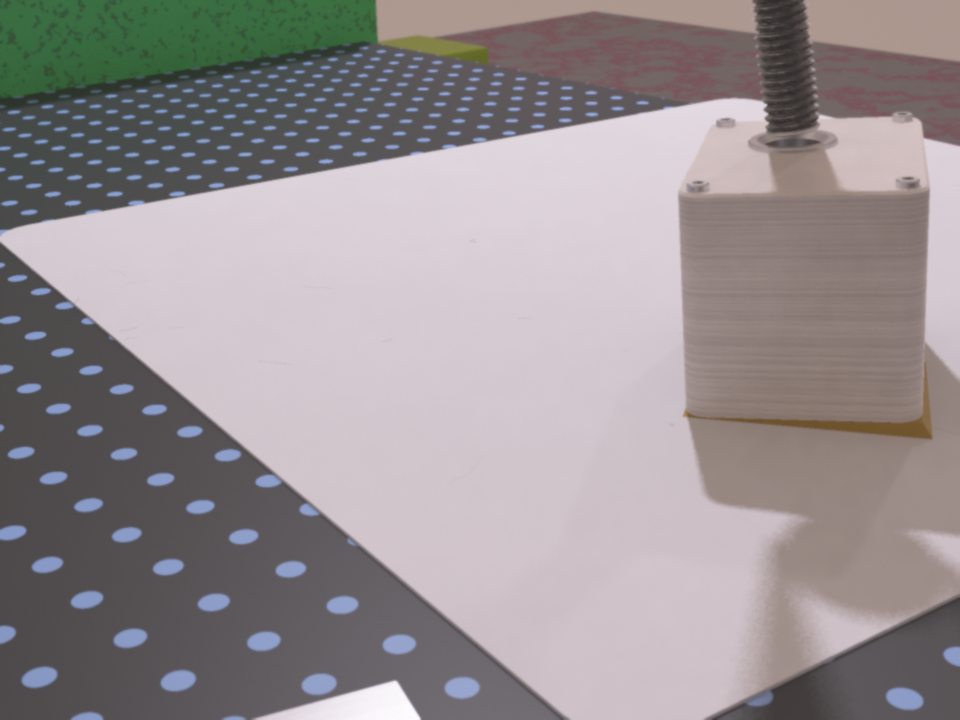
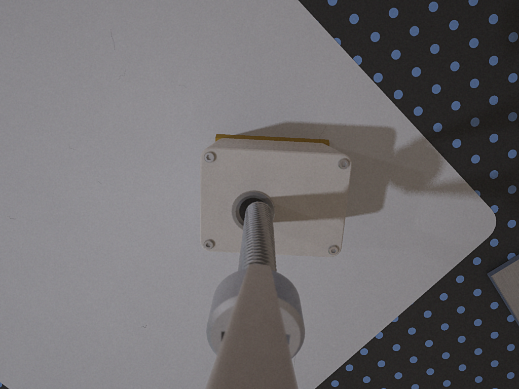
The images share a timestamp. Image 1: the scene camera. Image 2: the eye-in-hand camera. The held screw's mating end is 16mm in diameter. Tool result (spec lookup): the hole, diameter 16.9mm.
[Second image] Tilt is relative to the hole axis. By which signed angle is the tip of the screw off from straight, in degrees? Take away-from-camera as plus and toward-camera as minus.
-5.7°

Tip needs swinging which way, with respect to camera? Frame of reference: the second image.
Away from the camera.

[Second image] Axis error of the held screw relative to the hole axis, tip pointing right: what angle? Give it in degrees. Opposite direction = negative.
0.3

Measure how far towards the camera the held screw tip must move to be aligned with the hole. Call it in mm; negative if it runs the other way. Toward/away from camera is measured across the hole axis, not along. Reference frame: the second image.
-0.4

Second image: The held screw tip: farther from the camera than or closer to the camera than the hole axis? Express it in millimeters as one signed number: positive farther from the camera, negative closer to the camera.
-0.4
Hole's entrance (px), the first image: (792, 138)
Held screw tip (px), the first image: (793, 130)
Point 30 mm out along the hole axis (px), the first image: (792, 34)
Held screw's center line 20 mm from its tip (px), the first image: (785, 61)
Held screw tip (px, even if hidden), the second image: (258, 213)
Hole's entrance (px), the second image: (253, 212)
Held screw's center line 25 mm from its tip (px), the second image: (258, 233)
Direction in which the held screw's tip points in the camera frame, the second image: [0.01, -0.35, 0.94]
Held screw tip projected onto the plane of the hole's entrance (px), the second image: (258, 212)
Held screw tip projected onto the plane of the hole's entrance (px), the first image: (793, 141)
